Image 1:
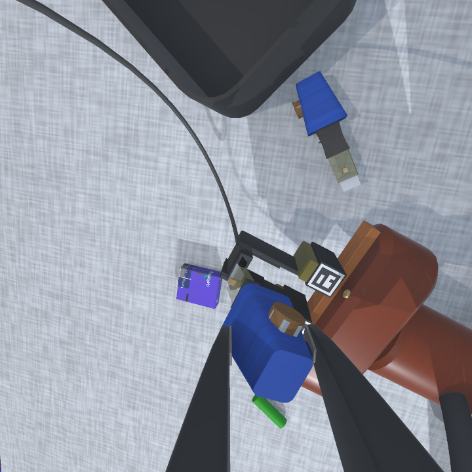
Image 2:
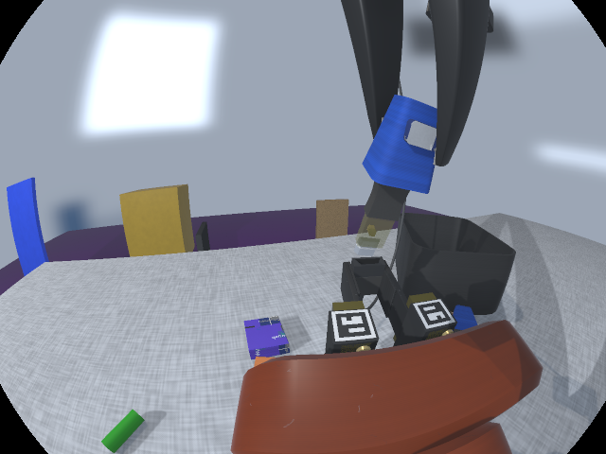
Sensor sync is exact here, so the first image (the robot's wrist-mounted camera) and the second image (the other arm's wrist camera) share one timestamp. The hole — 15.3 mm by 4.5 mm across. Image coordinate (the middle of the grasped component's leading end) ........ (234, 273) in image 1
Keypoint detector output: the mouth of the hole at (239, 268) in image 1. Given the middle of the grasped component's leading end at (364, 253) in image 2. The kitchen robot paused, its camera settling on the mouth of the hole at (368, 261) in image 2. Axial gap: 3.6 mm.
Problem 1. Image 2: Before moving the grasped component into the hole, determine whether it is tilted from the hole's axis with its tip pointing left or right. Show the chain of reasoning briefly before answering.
Tip at (364, 253)
50 mm back along its center line: (396, 172)
If it were straight, that would be at (377, 165)
The difference has a component of 20.2 px right
At about 2.19 px/mm, that's 20.2 / 2.19 = 9.2 mm
Its back end leans asin(9.2 / 50) = 11° that way, so its tip points left
=> Left
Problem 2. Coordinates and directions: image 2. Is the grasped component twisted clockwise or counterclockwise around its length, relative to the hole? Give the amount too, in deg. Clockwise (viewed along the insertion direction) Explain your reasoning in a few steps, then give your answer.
Across its tip, its midline runs from (354, 252) to (373, 254)
Matched to the hole, that would run from (354, 252) to (373, 254)
So it's rolled about 0°
=> 0°
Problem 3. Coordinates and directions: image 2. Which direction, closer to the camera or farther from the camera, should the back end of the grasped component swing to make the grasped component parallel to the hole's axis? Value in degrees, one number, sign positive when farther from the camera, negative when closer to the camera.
+3
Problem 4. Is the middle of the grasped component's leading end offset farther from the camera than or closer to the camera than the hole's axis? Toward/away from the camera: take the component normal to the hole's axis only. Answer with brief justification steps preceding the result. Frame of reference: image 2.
Image 2: tip at (364, 253), hole at (368, 261)
Image 1: tip at (234, 273), hole at (239, 268)
Let g be the gap along the axis, d the offset away from image 2's camera, and s the offset to the right in image 2
s ≈ -3.2 mm
In image 2 it looks 3.7 mm out along the axis: 0.78 g + 0.62 d + 0.01 s = 3.7
In image 1 it looks 2.5 mm out along the axis: 0.47 g - 0.69 d - 0.55 s = 2.5
Solving: g = 3.7 mm, d = 1.4 mm
=> Farther
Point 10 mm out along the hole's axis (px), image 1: (240, 276)
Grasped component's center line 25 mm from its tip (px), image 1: (243, 293)
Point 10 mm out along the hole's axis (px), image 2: (371, 247)
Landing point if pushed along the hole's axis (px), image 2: (363, 258)
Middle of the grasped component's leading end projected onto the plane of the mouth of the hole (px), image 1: (234, 270)
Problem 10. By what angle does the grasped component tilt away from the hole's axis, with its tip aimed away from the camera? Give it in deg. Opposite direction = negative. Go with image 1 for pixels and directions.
+4
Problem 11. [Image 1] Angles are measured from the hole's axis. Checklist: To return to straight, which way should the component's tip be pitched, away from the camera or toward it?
The tip should be pitched 4° toward the camera.
